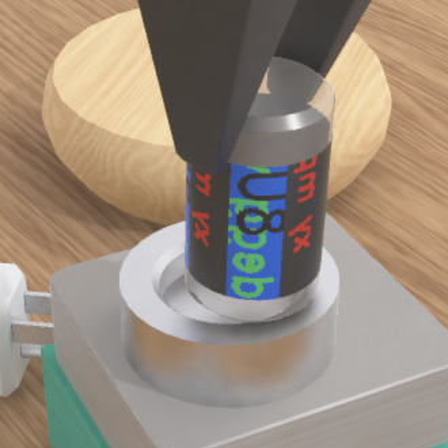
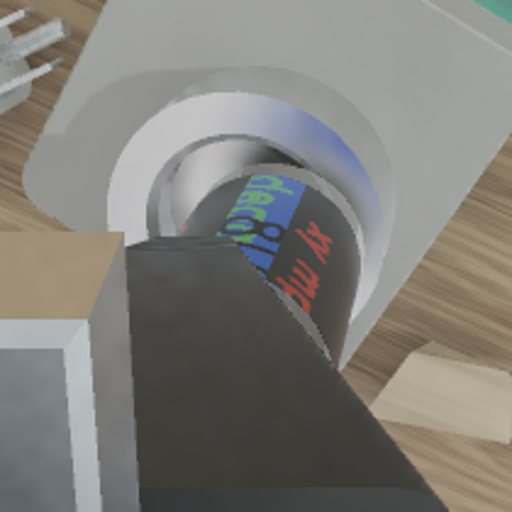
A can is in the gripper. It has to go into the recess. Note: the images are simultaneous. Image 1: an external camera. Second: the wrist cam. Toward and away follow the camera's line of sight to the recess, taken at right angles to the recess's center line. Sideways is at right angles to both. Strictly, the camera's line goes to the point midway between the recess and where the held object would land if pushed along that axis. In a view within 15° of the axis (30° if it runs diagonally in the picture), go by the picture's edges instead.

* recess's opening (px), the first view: (229, 276)
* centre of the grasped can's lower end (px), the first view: (251, 286)
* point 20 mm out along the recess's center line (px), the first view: (229, 196)
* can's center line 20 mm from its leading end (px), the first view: (255, 206)
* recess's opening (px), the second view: (242, 229)
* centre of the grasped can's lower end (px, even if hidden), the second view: (278, 240)
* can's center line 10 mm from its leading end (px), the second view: (266, 268)
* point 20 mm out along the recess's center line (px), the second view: (205, 286)
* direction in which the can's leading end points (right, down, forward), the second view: [0.17, -0.28, 0.94]
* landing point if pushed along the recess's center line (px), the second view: (279, 239)
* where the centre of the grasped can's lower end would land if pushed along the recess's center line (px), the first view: (251, 288)
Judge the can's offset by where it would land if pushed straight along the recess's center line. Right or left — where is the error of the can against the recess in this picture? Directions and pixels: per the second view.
Right
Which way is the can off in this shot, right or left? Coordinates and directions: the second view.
It's off to the right.
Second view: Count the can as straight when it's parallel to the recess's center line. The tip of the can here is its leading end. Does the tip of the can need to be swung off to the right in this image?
Yes.
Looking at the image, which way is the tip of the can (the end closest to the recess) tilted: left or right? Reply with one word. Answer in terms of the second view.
left
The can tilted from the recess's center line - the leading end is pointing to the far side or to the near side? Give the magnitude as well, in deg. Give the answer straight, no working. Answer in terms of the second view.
1° to the far side
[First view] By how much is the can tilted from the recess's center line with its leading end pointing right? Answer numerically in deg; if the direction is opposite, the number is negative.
-2
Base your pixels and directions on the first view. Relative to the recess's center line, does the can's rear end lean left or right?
right
